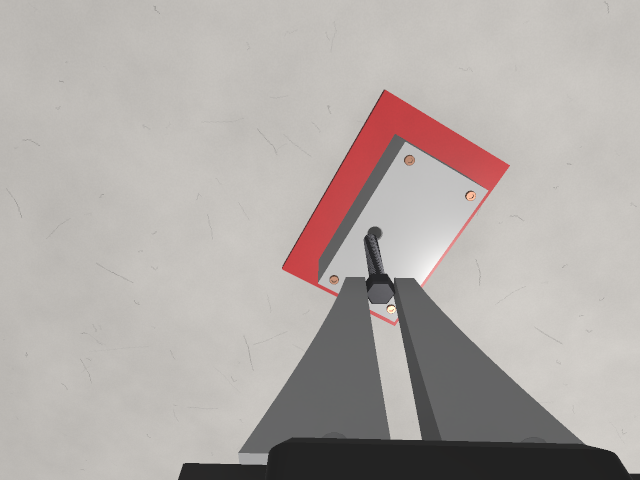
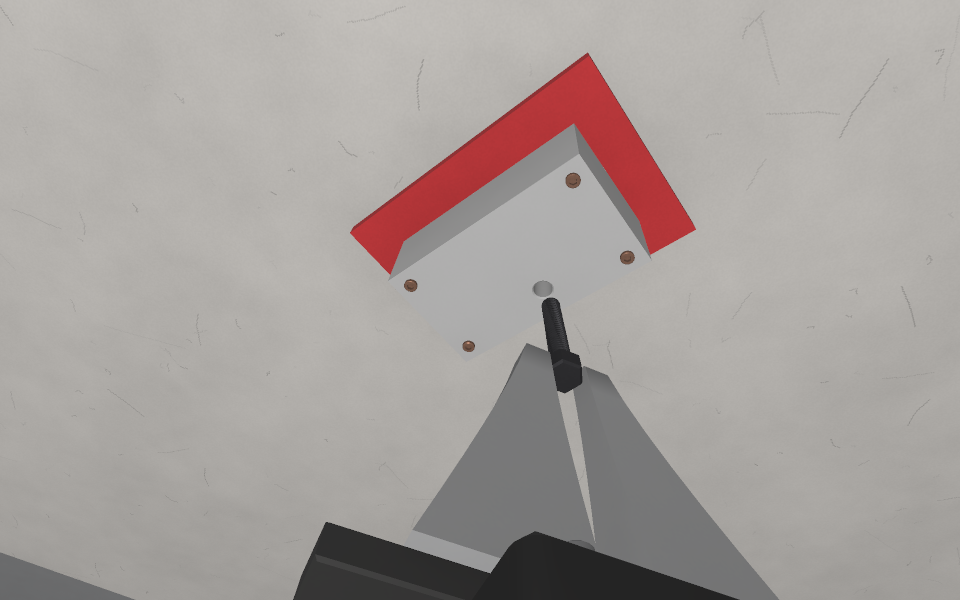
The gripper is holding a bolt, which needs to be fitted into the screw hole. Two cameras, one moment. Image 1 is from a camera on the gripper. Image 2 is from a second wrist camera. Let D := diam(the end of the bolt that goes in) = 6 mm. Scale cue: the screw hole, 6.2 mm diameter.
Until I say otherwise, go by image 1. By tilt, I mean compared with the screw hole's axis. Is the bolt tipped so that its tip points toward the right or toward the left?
Its tip points toward the right.
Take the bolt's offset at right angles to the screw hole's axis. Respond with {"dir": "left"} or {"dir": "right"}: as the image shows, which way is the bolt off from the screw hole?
{"dir": "left"}
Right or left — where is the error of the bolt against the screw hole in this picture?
Left
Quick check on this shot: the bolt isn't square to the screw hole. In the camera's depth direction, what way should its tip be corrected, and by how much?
Away from the camera, 7.1°
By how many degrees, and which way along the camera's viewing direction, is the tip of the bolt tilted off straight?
7.1° toward the camera
